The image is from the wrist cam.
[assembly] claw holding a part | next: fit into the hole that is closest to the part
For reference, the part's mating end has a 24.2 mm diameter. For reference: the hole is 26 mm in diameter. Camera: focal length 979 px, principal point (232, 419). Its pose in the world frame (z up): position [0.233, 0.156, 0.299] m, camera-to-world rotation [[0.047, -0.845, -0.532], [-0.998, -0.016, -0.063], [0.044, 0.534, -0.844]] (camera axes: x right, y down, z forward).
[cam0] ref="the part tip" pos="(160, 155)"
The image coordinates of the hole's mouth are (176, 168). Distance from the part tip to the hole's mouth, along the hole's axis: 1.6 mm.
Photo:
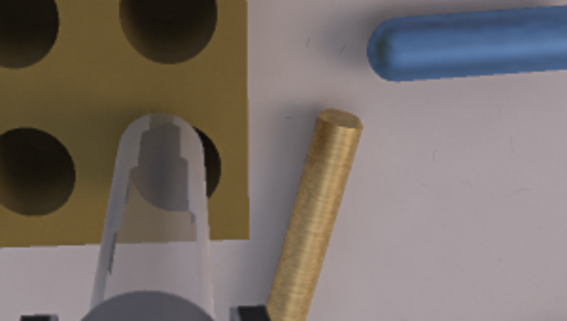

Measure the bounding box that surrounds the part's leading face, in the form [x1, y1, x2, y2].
[122, 116, 199, 192]
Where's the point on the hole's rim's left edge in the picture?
(130, 165)
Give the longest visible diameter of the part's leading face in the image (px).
78
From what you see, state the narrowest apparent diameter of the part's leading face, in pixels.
75
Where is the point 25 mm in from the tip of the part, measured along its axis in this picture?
(159, 184)
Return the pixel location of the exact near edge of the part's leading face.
(162, 116)
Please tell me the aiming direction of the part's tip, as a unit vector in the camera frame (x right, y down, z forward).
[-0.04, -0.53, 0.84]
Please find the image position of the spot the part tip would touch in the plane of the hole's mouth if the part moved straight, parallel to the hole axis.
(161, 153)
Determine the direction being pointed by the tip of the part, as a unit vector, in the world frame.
[0.00, 0.00, -1.00]
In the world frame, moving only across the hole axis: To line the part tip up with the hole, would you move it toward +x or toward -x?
-x
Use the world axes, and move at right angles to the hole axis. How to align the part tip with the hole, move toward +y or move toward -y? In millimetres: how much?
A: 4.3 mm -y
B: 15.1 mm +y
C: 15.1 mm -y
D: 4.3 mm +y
A
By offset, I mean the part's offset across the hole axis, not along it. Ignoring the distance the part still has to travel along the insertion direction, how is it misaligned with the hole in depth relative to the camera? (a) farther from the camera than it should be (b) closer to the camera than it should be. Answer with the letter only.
b
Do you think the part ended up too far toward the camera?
Yes
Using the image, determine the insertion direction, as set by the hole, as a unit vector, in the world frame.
[0.00, 0.00, -1.00]
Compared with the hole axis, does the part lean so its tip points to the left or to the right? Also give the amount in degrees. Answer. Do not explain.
0°
